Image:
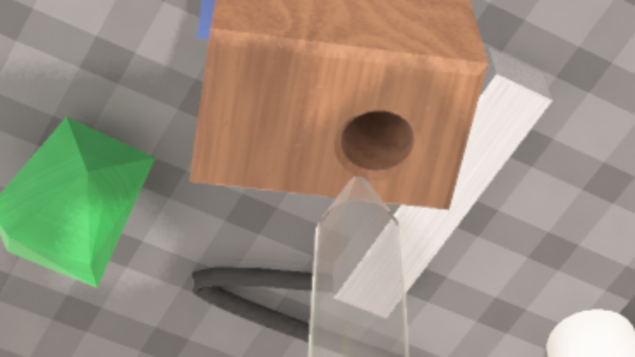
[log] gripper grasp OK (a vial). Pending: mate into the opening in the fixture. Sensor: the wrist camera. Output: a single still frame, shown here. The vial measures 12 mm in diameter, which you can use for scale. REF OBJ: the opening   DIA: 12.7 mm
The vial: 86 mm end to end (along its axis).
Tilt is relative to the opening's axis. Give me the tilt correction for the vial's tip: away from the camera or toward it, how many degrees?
Toward the camera, 2.2°

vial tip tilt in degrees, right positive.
2.4

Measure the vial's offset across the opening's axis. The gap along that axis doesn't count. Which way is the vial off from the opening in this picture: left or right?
left

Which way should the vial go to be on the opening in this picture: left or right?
right

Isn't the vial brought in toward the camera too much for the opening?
Yes
